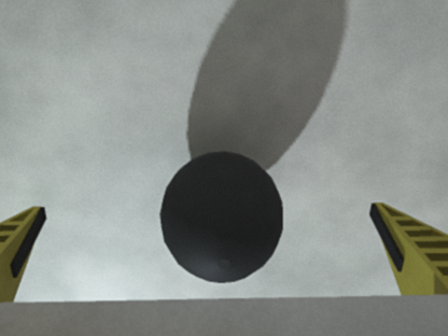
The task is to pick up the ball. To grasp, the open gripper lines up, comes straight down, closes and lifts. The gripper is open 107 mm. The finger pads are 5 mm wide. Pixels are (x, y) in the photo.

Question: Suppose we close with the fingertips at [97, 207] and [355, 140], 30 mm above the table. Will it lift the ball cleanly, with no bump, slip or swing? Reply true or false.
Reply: false
